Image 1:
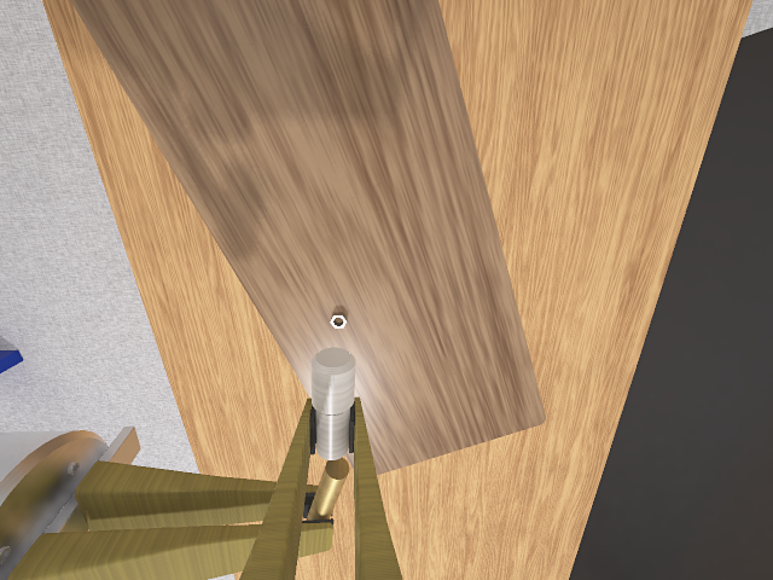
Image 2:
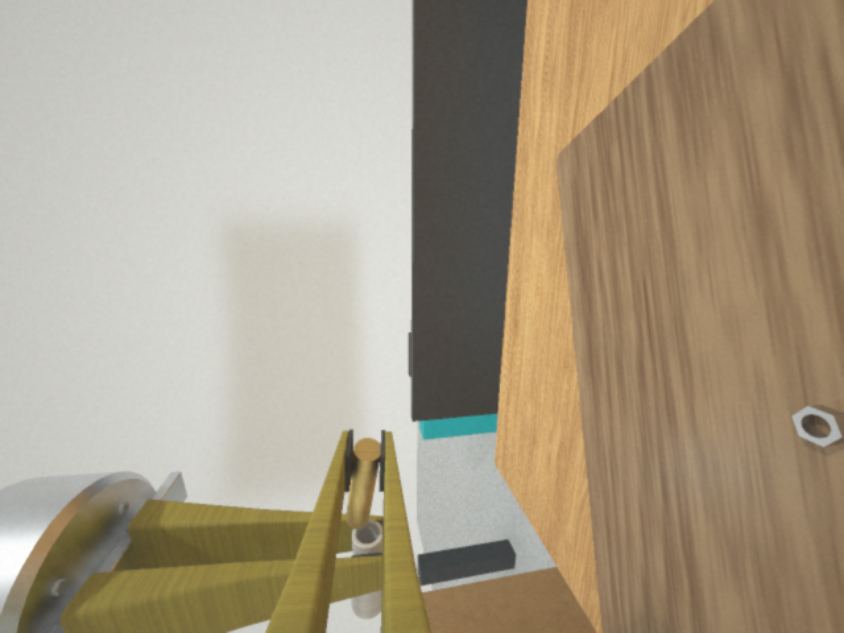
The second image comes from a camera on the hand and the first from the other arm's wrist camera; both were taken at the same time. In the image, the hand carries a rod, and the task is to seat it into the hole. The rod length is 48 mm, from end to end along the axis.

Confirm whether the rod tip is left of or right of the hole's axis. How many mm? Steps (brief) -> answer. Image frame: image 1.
Tip at [337, 467], hole at [332, 447]
Gap along the axis ≈ 7.1 mm
Pushed straight in, it lands at [337, 455]
Its miss has a component of 5.1 px right
Scale that way ≈ 2.36 px/mm
Offset = 5.1 / 2.36 = 2.2 mm
=> right, 2.2 mm
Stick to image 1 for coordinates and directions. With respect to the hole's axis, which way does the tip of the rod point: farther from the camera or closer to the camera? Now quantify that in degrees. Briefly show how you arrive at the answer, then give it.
Tip at [337, 467]
30 mm back along its center line: [323, 505]
If it were straight, that would be at [336, 513]
The difference has a component of 7.5 px farther from the camera
At about 2.15 px/mm, that's 7.5 / 2.15 = 3.5 mm
Its tail end leans asin(3.5 / 30) = 7° that way, so its tip points closer to the camera
=> closer, 7°
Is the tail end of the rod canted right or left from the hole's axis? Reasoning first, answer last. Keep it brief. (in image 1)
Tip at [337, 467]
30 mm back along its center line: [323, 505]
If it were straight, that would be at [336, 513]
The difference has a component of 14.1 px left
At about 2.16 px/mm, that's 14.1 / 2.16 = 6.5 mm
Its tail end leans asin(6.5 / 30) = 13° that way, so its tip points right
=> left
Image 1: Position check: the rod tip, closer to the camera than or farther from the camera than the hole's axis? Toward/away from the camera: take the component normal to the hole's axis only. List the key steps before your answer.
Image 1: tip at [337, 467], hole at [332, 447]
Image 2: tip at [357, 517], hole at [367, 532]
Let g be the gap along the axis, d the offset away from image 1's camera, and s the offset to the right in image 1
s ≈ 2.2 mm
In image 1 it looks 8.2 mm out along the axis: 0.66 g - 0.75 d + 0.01 s = 8.2
In image 2 it looks -4.4 mm across the axis (right is positive): 1.0 d + 0.07 s = -4.4
Solving: g = 7.2 mm, d = -4.6 mm
=> closer
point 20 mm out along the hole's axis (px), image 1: [332, 478]
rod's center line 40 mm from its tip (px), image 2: [366, 461]
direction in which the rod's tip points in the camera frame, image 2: [-0.18, 0.84, 0.51]
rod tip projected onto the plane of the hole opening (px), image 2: [357, 528]
